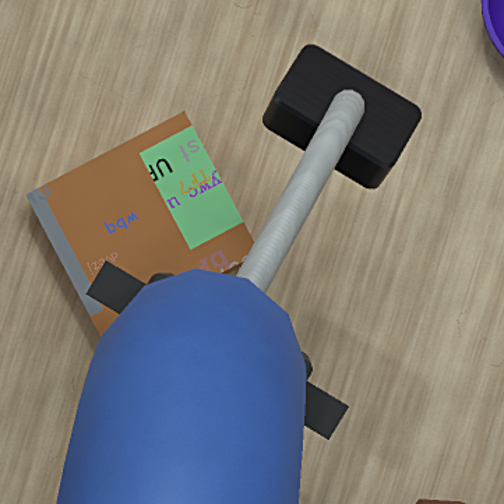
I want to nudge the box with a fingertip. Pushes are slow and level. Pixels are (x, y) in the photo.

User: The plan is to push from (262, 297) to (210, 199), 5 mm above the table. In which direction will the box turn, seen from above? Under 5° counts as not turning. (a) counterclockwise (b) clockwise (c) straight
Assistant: a
